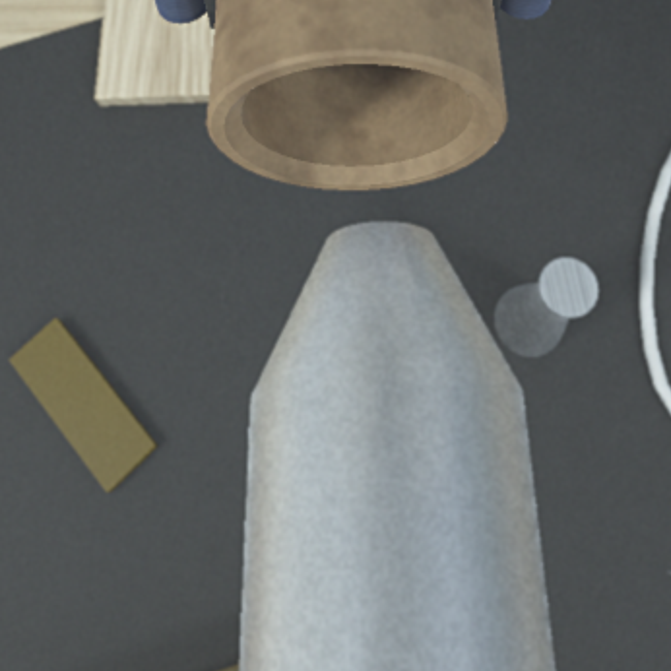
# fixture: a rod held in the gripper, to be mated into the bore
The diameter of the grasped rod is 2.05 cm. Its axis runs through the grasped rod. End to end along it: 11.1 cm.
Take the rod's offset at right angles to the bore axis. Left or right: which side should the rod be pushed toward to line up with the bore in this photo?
left
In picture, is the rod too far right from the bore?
Yes
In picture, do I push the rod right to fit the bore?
No
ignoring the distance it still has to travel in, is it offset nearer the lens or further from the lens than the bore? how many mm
nearer the lens, 2.5 mm
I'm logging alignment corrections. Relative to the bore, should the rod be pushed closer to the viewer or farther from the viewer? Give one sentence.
It should be pushed farther from the viewer.
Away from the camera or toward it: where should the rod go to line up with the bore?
Away from it
